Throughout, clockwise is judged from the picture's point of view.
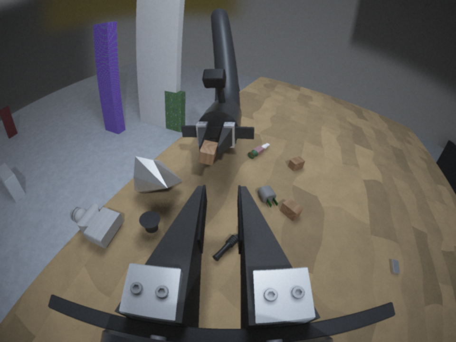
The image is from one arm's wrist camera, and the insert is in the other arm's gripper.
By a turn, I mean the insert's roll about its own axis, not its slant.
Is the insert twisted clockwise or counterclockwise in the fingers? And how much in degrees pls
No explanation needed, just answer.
Clockwise, 12°
